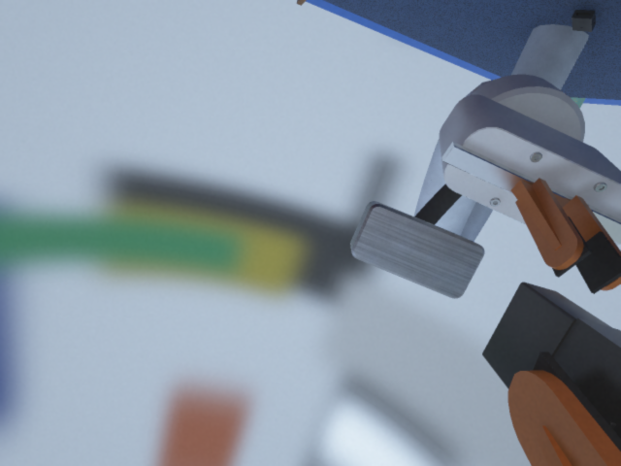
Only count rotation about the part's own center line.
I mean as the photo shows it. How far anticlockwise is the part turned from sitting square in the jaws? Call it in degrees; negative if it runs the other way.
-19

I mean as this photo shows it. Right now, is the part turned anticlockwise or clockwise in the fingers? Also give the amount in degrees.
clockwise, 19 deg

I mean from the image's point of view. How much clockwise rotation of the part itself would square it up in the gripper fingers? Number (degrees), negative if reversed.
-19

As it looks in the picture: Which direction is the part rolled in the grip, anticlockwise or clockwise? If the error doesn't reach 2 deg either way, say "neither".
clockwise
